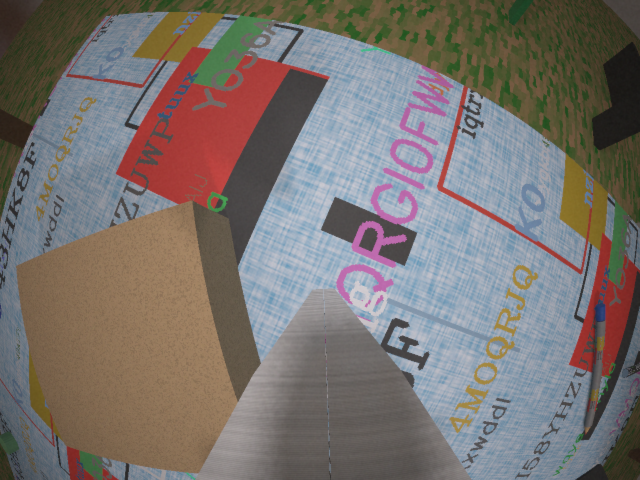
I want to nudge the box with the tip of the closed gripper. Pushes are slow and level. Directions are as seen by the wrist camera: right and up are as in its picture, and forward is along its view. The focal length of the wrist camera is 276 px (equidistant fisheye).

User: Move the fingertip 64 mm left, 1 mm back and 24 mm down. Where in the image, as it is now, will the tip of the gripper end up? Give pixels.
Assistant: (186, 338)

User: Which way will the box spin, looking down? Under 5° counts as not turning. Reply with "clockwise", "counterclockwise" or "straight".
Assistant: straight

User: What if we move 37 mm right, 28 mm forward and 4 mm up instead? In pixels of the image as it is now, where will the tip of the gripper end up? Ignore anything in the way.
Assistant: (392, 274)

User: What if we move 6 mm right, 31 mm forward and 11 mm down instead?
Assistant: (334, 302)

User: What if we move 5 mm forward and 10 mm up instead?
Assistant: (323, 270)

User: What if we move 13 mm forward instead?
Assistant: (323, 288)
